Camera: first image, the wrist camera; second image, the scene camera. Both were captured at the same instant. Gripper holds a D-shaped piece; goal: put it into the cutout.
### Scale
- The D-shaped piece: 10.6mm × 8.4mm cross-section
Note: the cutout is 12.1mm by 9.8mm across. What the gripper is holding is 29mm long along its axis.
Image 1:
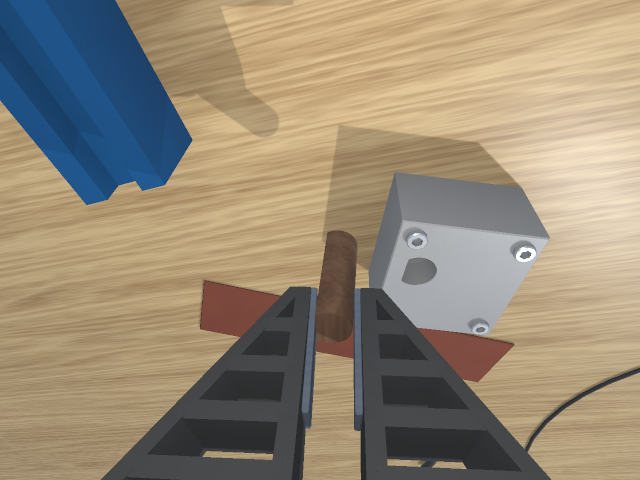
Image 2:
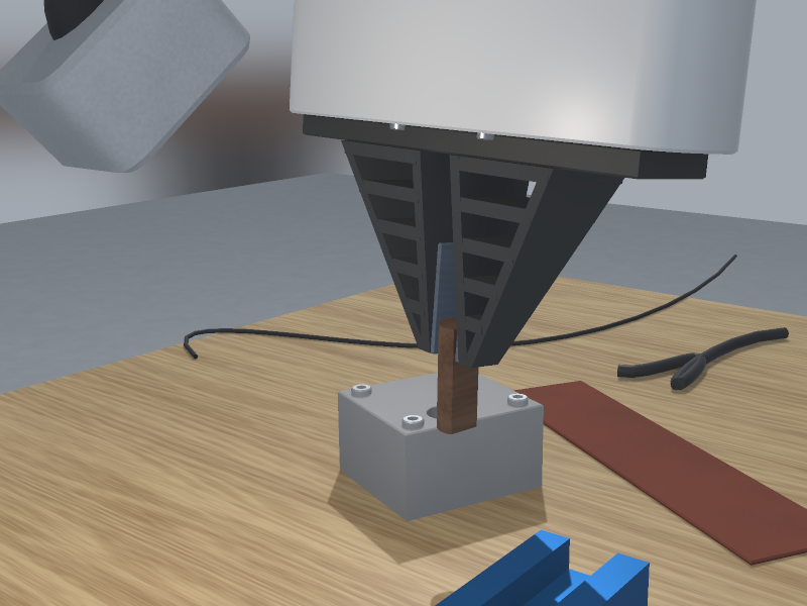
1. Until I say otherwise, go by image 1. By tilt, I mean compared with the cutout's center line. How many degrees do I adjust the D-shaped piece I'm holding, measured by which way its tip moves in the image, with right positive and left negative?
-3°
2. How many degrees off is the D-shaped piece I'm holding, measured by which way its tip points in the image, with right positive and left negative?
3°
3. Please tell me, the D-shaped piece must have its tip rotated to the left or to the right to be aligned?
To the left.
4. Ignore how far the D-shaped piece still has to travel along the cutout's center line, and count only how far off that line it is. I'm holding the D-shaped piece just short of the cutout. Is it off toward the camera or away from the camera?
It's off toward the camera.
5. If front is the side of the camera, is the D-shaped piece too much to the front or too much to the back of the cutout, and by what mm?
Too much to the front, 19.6 mm.
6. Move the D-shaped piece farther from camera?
Yes
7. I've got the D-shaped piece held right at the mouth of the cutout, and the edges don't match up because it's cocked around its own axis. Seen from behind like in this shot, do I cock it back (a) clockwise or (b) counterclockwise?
a
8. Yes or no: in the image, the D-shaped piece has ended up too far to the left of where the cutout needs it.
Yes
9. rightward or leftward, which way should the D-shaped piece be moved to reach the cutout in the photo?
rightward
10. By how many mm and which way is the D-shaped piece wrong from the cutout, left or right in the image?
22.2 mm left
